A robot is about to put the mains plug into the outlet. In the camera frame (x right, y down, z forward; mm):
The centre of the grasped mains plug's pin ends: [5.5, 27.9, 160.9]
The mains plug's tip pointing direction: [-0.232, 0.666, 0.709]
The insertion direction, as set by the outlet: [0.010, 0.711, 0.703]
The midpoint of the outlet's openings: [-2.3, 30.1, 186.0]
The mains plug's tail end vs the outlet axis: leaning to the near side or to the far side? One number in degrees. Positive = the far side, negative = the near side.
-2
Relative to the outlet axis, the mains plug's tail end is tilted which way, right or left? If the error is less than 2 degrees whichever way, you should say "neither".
right
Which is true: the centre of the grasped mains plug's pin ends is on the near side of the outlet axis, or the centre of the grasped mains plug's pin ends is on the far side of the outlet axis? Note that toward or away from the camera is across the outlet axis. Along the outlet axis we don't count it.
near side
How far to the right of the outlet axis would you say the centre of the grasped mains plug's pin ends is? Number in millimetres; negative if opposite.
8.0
